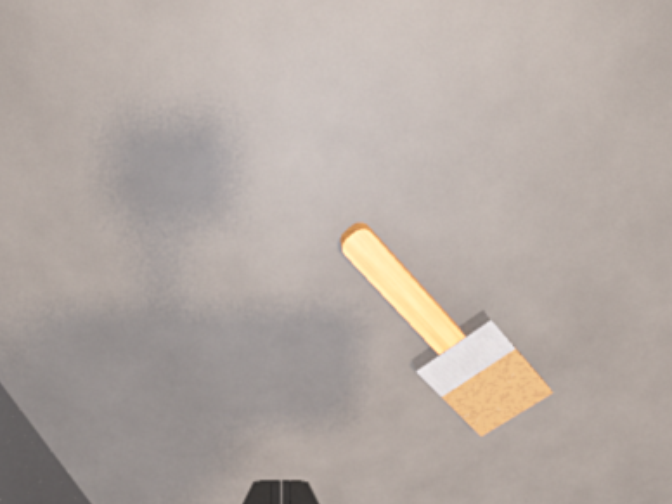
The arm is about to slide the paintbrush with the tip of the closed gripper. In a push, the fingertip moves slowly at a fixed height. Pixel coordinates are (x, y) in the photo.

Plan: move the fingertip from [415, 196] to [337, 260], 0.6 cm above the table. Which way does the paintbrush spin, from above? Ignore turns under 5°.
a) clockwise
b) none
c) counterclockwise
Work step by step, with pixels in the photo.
In the photo, it goes mostly left.
The center of mass is at [454, 346].
The push's line passes above the center of mass.
Pushing left, above the center of mass, turns it counterclockwise.
Answer: c
